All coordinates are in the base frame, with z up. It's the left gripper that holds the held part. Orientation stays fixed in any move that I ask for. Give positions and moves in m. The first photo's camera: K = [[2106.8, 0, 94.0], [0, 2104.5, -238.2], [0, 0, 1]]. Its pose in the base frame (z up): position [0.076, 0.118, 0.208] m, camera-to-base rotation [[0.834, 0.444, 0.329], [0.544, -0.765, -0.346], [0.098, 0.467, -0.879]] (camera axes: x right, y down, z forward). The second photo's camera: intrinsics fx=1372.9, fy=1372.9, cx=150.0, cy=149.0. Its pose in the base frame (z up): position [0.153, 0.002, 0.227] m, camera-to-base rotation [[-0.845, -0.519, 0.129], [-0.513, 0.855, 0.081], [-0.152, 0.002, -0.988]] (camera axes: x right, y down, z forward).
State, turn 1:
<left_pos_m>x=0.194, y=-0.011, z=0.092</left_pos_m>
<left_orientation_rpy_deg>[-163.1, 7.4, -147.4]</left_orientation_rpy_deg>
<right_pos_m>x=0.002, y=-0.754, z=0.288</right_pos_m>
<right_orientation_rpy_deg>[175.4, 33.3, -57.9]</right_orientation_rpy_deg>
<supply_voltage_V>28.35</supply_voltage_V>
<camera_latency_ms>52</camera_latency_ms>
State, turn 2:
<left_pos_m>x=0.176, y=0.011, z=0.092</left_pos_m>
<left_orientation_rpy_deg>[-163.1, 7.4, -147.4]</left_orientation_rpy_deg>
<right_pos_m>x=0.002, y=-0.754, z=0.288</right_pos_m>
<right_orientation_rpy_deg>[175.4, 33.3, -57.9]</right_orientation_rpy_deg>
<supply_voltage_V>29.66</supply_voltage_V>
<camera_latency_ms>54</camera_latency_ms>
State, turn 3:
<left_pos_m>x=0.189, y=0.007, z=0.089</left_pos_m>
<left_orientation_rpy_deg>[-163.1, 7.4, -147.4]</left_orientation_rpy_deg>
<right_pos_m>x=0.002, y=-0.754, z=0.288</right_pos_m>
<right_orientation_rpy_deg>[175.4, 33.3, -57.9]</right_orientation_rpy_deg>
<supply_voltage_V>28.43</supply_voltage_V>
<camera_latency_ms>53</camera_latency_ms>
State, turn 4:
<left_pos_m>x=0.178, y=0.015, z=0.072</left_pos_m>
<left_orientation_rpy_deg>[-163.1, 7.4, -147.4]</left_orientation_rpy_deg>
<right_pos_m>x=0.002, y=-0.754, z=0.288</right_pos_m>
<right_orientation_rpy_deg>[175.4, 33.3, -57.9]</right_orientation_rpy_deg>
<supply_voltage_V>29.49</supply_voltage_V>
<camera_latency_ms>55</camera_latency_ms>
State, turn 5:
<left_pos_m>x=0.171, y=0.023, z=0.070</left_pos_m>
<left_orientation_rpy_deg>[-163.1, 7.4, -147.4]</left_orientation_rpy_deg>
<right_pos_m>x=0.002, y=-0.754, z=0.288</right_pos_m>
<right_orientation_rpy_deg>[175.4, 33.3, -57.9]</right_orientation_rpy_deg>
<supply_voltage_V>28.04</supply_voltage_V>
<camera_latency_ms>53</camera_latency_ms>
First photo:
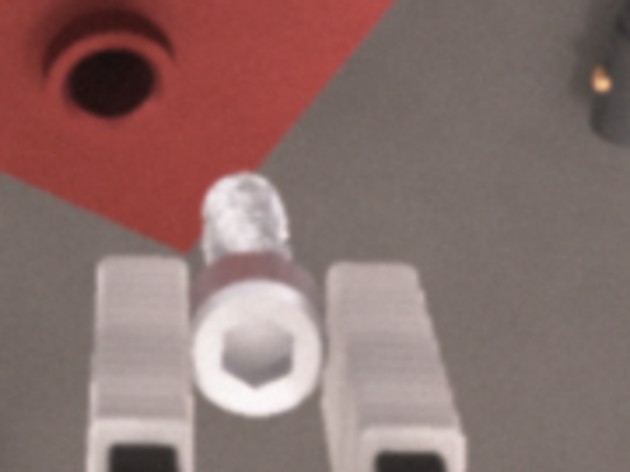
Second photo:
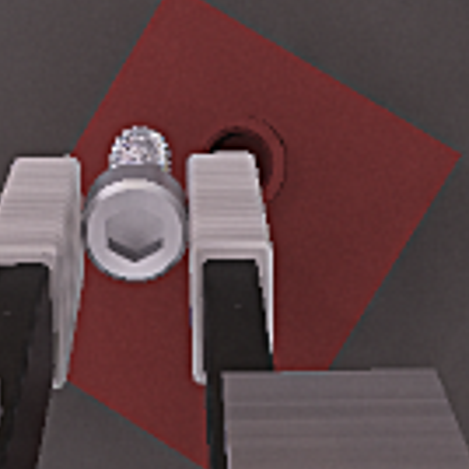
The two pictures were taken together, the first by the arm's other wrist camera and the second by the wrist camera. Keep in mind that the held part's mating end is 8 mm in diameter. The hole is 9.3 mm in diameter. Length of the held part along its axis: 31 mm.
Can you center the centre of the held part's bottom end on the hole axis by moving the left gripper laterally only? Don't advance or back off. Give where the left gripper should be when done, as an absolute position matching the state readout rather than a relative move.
x=0.161, y=0.018, z=0.070
